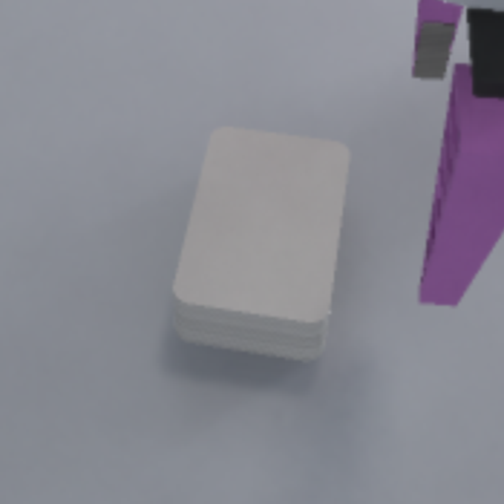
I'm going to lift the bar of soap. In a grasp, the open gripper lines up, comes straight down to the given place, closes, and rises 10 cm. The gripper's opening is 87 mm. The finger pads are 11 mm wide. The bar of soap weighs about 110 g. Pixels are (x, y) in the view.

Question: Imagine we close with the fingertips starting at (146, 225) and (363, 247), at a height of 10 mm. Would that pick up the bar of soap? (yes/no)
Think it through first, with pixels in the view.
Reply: Way in: clear.
The fingers overlap it by 16 mm from their tips.
Width at the pads: 57 mm
Once gripped, the pads press on it head-on.
Weight: about 110 g
Center of mass: (264, 237), 2 mm horizontally from the middle of where it's gripped
The pads can hold that.
Answer: yes
